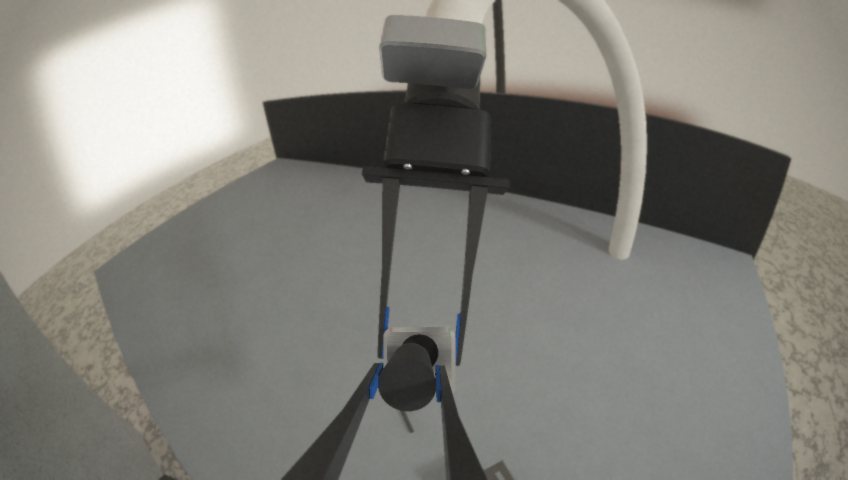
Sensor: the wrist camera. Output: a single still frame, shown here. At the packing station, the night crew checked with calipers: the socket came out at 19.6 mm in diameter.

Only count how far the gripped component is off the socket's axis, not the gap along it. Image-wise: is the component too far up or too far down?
Too far down

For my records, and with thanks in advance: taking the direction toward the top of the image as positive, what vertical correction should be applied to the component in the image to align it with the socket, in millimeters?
+2.3 mm

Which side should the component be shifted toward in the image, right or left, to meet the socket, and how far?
Right, 4.0 mm

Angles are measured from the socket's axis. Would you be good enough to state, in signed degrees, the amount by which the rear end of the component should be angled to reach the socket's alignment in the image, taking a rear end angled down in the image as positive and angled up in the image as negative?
-9°

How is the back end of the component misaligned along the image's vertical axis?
Tilted down

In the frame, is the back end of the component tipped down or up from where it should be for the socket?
down
